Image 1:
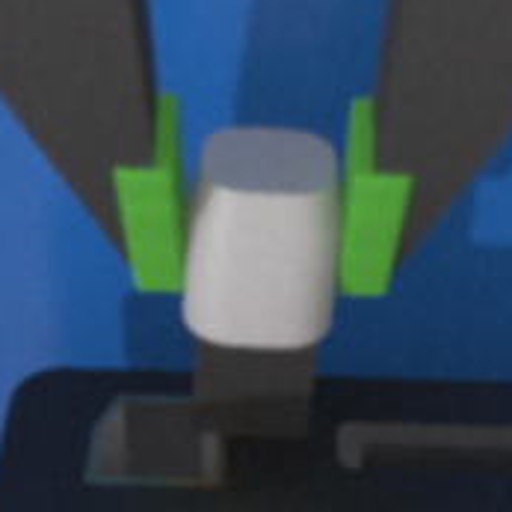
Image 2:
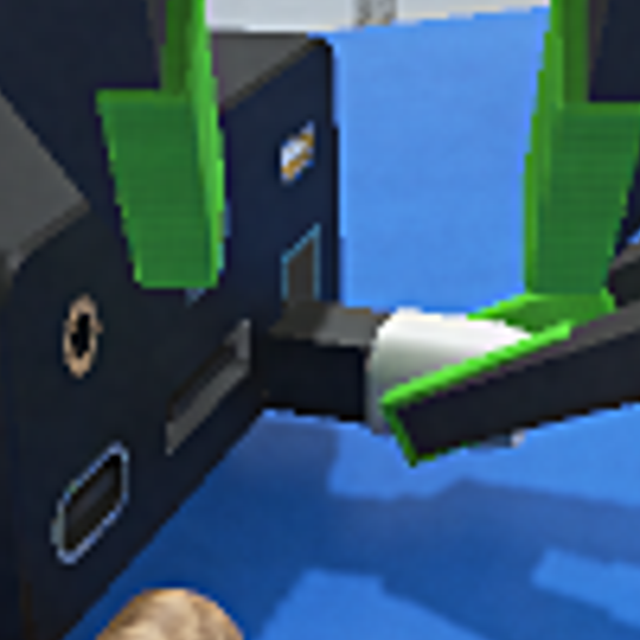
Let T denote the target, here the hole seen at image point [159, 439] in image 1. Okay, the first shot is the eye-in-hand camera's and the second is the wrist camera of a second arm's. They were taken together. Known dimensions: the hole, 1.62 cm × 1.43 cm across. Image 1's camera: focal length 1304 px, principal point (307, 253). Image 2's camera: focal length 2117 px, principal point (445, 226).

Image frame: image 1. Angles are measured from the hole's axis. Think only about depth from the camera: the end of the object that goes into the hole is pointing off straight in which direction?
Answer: Toward the camera
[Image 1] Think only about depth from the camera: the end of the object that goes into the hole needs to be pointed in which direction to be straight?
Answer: Away from the camera
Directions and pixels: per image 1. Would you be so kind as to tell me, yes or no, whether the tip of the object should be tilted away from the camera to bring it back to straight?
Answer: Yes
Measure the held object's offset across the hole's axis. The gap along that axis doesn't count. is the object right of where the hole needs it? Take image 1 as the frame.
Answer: yes
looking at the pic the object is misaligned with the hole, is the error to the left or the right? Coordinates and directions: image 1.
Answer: to the right
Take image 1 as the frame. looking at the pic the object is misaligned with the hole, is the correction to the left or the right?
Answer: to the left
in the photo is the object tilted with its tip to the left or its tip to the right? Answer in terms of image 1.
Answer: left
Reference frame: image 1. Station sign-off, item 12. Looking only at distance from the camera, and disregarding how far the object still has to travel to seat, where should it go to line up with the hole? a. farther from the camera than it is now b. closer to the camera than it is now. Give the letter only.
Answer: b
